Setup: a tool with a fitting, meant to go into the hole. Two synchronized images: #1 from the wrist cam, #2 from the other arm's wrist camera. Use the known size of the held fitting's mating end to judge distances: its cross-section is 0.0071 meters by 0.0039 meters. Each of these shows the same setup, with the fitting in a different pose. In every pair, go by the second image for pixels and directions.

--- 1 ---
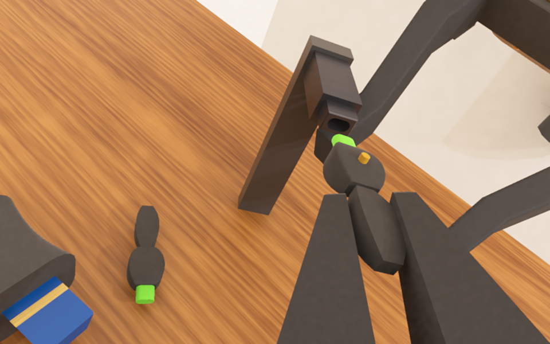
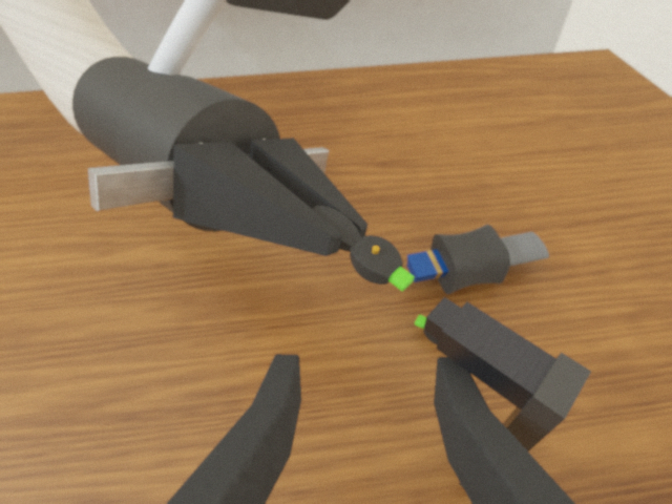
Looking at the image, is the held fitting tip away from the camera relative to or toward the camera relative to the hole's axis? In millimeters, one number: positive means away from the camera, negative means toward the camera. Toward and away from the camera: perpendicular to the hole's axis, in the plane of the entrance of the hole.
-1.3
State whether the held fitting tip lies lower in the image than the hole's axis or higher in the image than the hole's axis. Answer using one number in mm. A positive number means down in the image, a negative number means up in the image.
-3.4
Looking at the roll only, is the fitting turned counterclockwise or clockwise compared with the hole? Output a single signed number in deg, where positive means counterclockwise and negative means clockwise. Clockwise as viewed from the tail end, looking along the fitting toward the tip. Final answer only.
-2.8
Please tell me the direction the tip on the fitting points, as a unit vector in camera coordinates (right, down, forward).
[0.73, 0.57, -0.37]

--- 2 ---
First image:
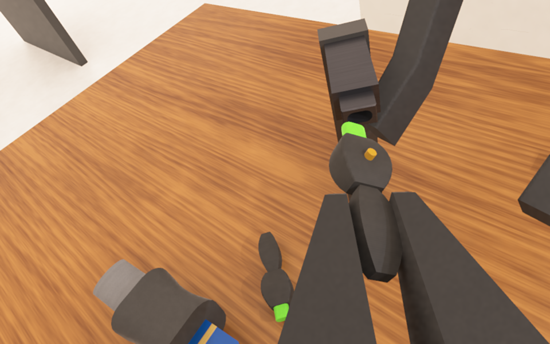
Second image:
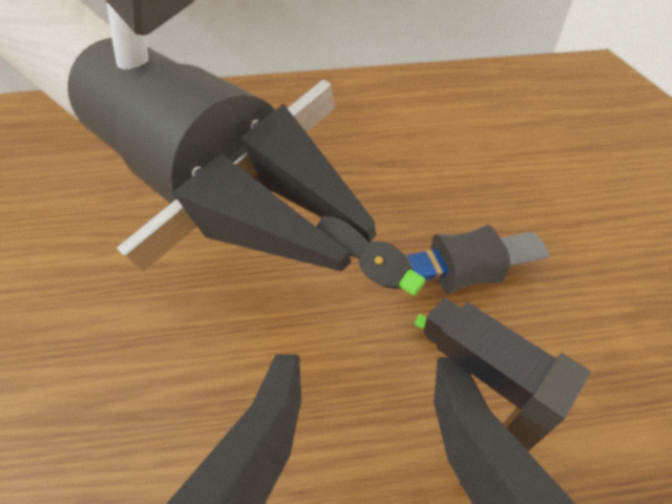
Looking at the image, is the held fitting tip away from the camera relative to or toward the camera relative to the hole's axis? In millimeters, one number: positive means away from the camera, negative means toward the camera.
-1.6
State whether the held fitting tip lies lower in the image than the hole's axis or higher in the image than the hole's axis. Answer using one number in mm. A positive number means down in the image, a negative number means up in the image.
-4.6
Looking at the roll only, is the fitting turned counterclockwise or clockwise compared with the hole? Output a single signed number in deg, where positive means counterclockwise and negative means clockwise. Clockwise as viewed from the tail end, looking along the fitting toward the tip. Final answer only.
-33.9
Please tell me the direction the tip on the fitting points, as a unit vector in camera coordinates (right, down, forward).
[0.73, 0.50, -0.46]

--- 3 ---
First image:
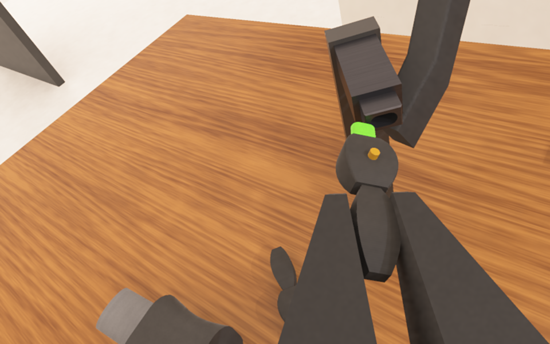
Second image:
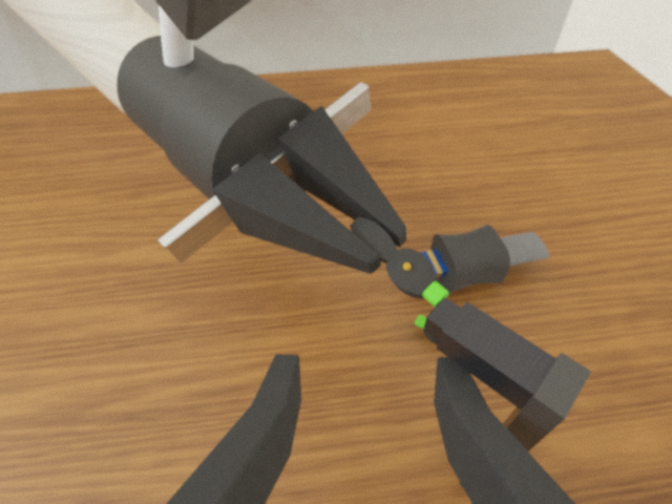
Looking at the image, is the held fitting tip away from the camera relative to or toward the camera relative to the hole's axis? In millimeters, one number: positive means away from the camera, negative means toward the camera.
3.7
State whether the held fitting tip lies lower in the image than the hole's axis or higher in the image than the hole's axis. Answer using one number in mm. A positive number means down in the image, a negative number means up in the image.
-5.4
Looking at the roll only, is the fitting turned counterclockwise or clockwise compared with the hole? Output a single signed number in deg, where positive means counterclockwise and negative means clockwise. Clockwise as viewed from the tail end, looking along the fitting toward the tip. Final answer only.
-26.4
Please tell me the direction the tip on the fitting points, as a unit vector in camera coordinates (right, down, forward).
[0.62, 0.60, -0.51]

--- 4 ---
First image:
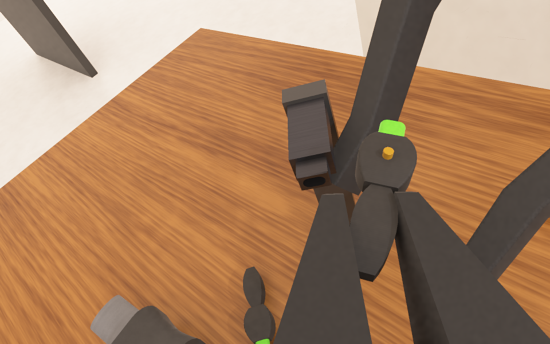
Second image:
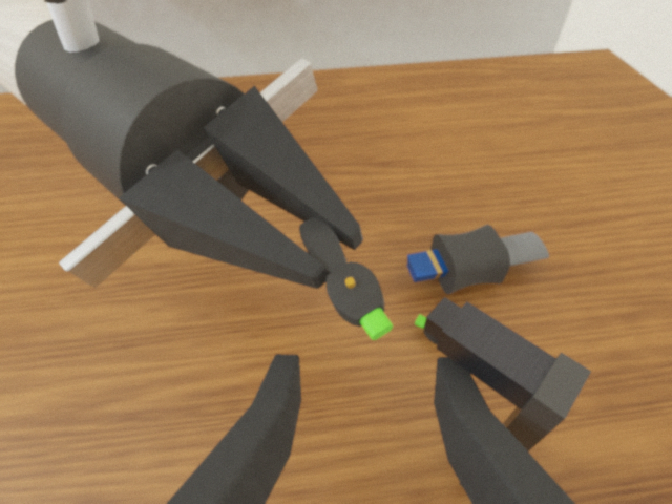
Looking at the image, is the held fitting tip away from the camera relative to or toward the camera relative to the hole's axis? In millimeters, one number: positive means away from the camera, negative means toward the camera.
-31.0
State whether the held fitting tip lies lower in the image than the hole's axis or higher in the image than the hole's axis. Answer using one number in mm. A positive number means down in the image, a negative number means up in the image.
13.9
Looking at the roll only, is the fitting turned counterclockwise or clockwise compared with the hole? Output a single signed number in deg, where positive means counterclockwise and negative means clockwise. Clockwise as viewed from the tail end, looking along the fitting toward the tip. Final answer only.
-14.2
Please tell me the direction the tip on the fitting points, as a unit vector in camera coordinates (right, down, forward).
[0.48, 0.67, -0.57]

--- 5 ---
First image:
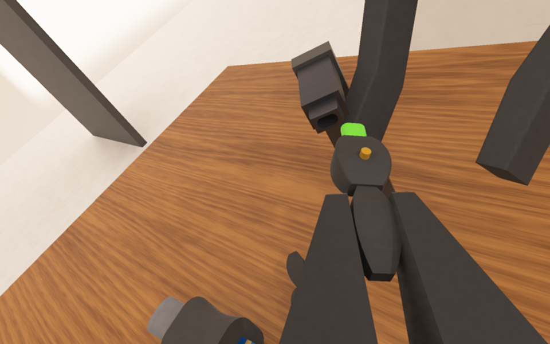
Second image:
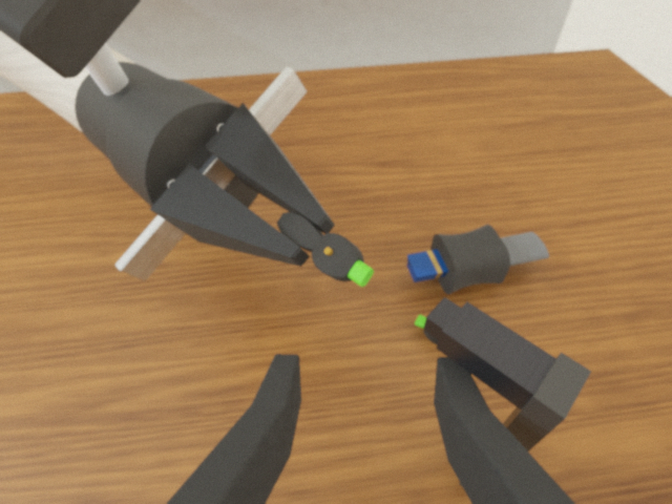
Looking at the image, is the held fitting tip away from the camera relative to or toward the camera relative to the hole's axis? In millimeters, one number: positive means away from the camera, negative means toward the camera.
-12.4
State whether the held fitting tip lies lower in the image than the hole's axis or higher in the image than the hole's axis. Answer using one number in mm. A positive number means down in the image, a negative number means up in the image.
3.0
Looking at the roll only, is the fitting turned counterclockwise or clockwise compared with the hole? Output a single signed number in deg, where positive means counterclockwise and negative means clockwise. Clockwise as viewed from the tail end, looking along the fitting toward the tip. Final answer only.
-32.5
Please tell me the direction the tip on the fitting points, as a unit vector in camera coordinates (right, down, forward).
[0.68, 0.46, -0.57]
